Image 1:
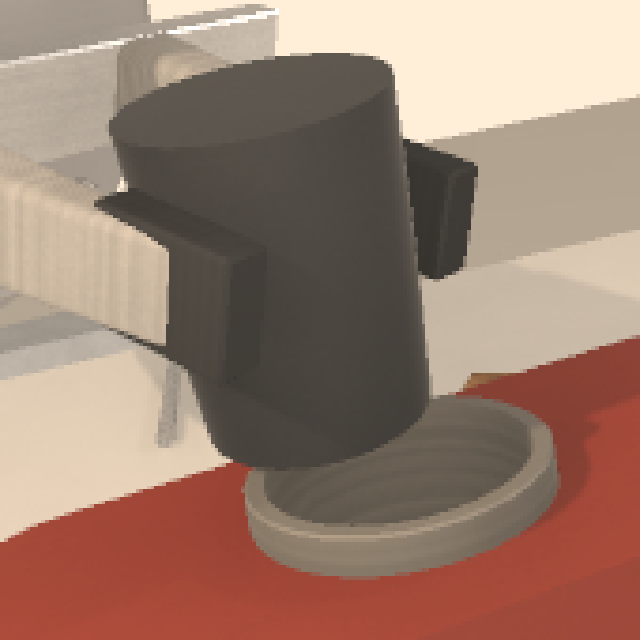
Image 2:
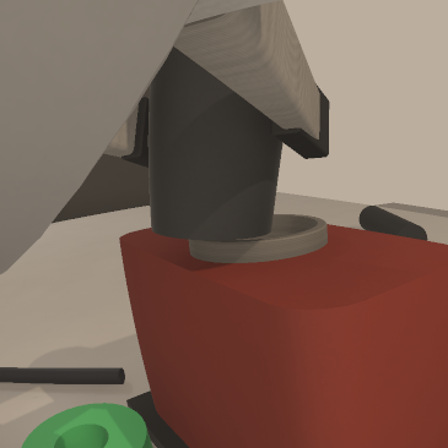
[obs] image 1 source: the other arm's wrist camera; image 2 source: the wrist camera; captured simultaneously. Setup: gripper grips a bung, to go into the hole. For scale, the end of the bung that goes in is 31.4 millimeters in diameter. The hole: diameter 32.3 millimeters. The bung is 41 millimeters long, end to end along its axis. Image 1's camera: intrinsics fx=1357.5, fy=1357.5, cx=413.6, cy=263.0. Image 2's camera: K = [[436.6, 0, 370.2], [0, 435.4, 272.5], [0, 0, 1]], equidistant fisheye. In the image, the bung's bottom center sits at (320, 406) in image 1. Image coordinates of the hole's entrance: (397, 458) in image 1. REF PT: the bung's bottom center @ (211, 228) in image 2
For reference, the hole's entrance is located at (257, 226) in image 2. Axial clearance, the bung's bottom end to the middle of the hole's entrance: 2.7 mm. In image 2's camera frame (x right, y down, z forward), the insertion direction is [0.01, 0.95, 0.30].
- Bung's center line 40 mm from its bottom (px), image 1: (254, 108)
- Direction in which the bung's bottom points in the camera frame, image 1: [0.16, 0.90, 0.39]
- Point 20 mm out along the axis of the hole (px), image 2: (252, 150)
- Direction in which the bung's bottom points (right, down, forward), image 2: [-0.09, 0.96, 0.25]
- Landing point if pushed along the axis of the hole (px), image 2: (212, 239)
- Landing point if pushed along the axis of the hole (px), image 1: (323, 426)

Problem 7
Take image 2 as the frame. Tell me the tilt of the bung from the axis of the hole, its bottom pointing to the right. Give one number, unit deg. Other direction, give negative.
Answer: -7

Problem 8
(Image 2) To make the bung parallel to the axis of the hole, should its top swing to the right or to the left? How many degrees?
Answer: Left, 7°

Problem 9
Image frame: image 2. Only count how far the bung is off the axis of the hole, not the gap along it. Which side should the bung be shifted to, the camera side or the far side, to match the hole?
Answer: The far side, 11.5 mm.

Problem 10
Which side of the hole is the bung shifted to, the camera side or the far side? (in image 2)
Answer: The camera side, 11.5 mm.

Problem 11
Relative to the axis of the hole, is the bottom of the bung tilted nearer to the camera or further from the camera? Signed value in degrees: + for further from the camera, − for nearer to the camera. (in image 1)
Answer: 7
